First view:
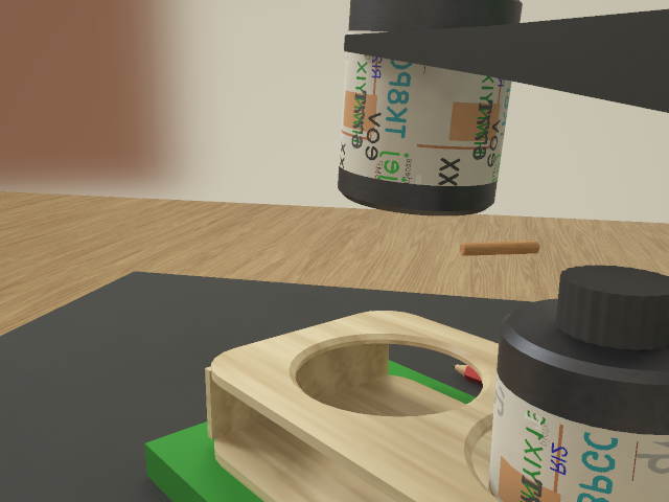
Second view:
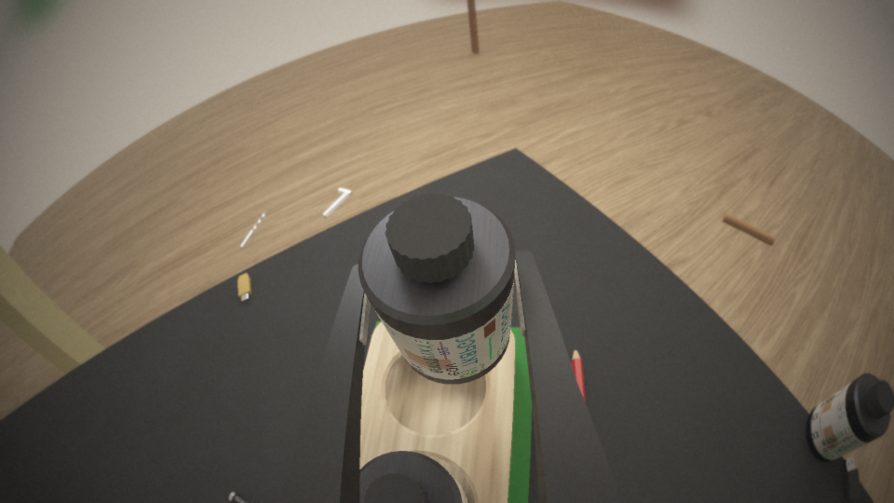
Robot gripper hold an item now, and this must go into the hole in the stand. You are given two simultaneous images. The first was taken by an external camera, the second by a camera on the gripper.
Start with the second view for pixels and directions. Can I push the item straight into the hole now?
No. Swing the item's back end 5° away from the camera, pivoting on its bottom. Shift the item 17.9 mm left. Then guide it straight in.
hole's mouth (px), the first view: (388, 368)
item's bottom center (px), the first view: (414, 198)
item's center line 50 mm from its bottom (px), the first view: (431, 40)
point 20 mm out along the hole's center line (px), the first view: (390, 310)
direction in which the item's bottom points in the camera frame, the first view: [-0.07, 0.95, 0.29]
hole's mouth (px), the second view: (434, 384)
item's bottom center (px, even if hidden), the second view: (454, 332)
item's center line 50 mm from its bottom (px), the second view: (439, 272)
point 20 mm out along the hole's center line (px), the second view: (428, 371)
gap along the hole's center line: 54.1 mm
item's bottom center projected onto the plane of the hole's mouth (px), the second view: (463, 376)
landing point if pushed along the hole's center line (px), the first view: (409, 350)
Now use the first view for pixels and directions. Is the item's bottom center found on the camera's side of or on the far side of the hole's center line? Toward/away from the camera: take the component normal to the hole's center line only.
far side
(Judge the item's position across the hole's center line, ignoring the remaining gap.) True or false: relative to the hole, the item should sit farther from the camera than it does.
False
